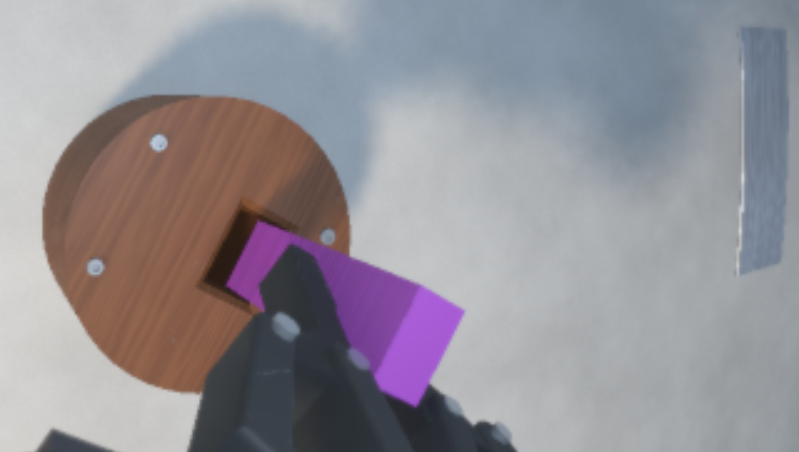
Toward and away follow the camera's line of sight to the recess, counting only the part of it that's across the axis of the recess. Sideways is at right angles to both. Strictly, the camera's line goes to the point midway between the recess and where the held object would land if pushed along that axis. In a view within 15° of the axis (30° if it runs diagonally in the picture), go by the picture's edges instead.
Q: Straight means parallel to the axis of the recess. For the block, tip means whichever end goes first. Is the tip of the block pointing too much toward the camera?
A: No
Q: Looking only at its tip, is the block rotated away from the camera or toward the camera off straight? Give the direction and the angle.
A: Away from the camera, 3°
